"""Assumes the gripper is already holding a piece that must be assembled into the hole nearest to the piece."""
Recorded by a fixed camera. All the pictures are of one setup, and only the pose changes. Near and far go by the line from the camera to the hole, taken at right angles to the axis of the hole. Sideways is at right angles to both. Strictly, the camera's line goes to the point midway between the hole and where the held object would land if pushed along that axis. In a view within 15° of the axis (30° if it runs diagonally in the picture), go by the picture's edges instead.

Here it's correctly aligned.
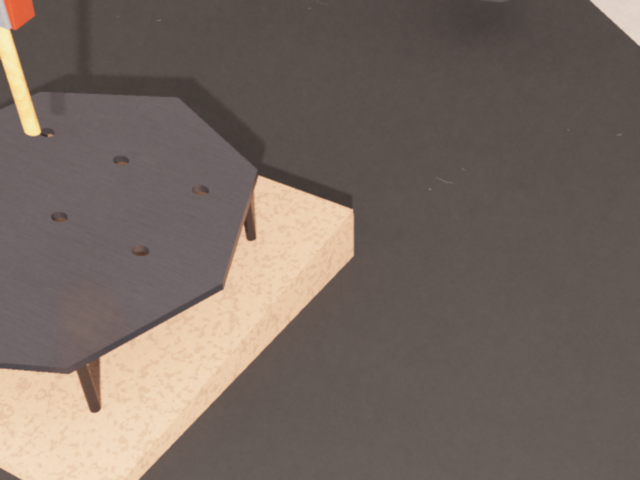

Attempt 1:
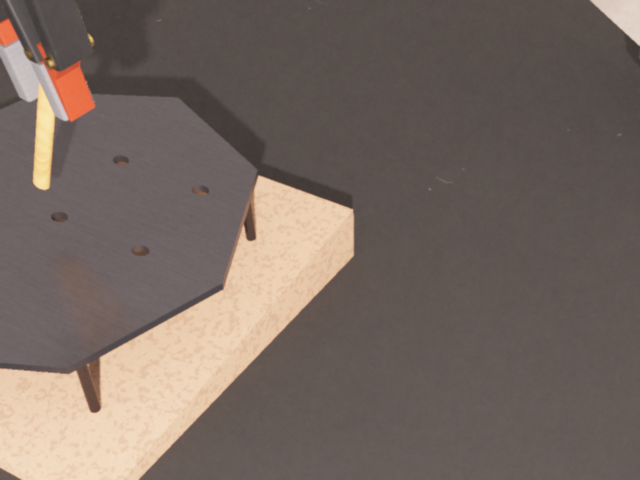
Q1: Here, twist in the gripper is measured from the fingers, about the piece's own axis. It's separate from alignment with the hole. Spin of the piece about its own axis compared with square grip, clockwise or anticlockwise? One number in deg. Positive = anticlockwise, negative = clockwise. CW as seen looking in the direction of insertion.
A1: 17
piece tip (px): (41, 183)

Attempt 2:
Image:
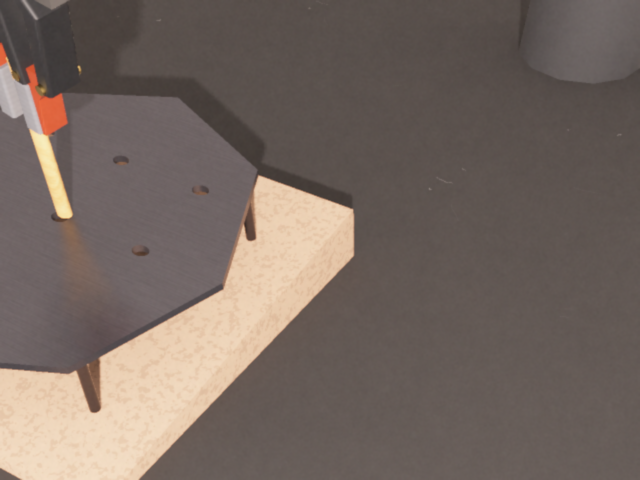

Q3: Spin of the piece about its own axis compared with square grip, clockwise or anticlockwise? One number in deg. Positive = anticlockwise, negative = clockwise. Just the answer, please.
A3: 9
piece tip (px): (64, 213)
